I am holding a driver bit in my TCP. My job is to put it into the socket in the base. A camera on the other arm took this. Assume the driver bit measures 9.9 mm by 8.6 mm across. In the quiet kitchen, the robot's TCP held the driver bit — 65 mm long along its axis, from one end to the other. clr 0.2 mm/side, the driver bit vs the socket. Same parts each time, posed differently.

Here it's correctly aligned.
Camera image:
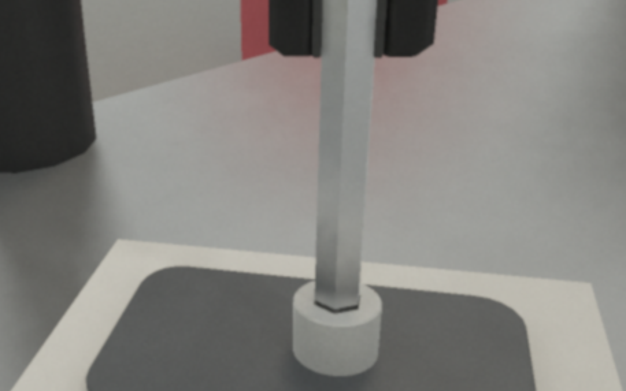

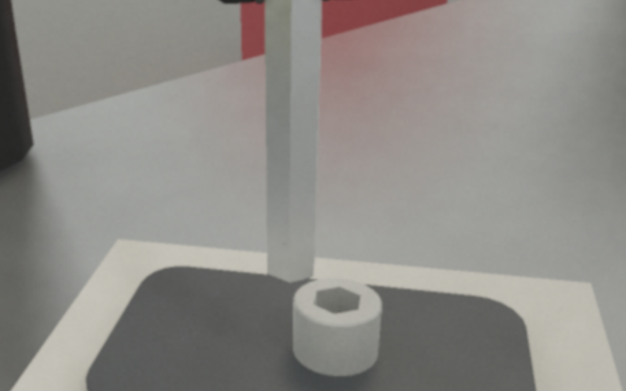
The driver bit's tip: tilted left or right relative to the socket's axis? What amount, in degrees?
0°
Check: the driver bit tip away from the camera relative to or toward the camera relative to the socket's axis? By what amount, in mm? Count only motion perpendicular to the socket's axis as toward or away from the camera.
toward, 9 mm
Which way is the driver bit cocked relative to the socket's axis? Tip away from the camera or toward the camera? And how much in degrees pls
0°
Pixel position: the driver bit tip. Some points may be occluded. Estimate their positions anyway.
(291, 270)
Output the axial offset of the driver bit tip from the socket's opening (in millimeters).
12 mm

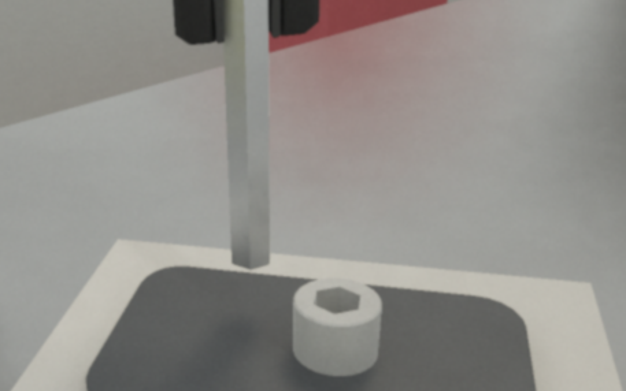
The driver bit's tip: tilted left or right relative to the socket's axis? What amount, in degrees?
0°
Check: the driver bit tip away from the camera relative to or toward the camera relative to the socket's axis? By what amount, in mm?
away, 15 mm
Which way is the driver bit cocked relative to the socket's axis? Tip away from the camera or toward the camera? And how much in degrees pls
0°
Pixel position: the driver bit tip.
(251, 260)
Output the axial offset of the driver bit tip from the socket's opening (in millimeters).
0 mm

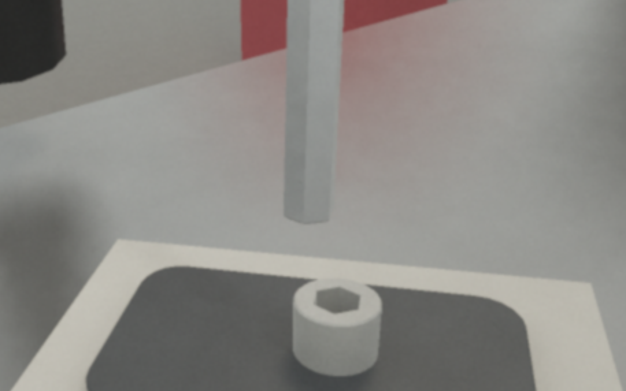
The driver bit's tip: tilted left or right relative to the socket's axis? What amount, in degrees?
left, 1°
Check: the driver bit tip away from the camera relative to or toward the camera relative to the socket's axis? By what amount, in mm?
toward, 3 mm
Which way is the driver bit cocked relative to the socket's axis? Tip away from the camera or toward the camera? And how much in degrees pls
toward, 5°
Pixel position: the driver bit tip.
(308, 215)
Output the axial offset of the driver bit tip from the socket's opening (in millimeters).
21 mm

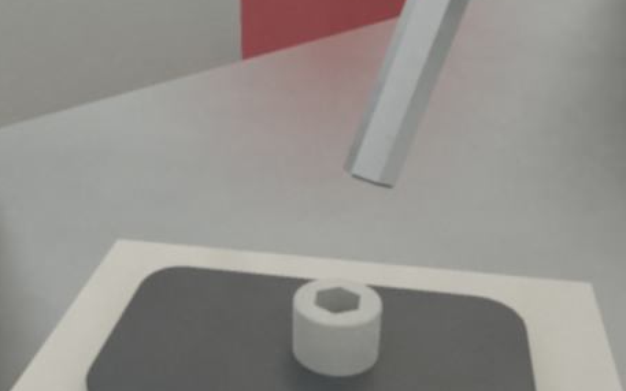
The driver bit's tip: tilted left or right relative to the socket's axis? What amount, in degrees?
left, 17°
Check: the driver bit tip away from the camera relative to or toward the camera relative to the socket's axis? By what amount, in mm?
toward, 3 mm
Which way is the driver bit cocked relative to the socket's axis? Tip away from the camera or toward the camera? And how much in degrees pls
toward, 21°
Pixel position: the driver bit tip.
(367, 180)
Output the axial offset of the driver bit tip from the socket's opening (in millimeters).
29 mm

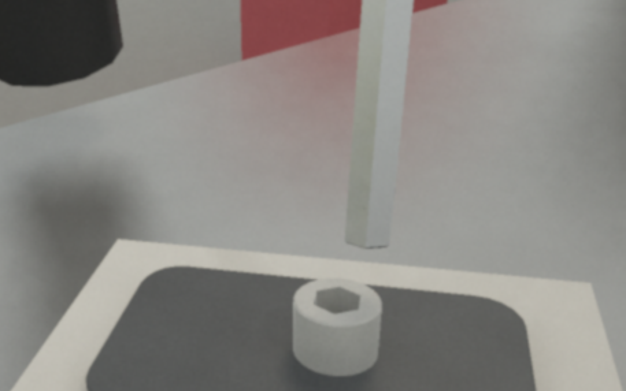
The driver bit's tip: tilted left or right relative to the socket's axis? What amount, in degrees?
left, 1°
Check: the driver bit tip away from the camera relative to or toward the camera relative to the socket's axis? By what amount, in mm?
away, 5 mm
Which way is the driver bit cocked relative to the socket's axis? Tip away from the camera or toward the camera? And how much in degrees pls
toward, 10°
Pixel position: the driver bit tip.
(367, 242)
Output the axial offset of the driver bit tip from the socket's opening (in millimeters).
11 mm

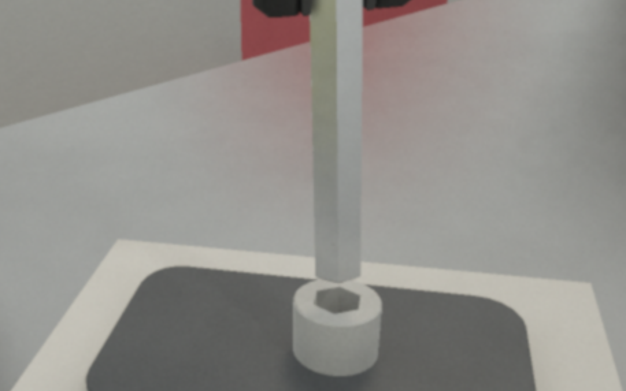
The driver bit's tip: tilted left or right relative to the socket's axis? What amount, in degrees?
right, 3°
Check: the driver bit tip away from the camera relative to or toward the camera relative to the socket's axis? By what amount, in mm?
toward, 2 mm
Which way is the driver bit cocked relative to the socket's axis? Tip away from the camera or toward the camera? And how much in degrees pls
toward, 5°
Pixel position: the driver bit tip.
(337, 273)
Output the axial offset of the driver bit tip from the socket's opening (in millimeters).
8 mm

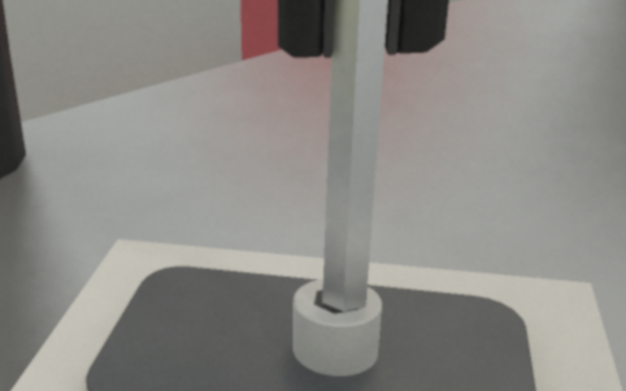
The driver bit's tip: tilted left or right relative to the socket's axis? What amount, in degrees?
0°
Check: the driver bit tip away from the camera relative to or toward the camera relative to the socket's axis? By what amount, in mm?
0 mm
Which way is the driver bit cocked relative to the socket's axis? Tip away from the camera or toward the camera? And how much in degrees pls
toward, 2°
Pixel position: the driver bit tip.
(344, 300)
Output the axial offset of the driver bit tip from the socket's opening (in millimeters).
0 mm
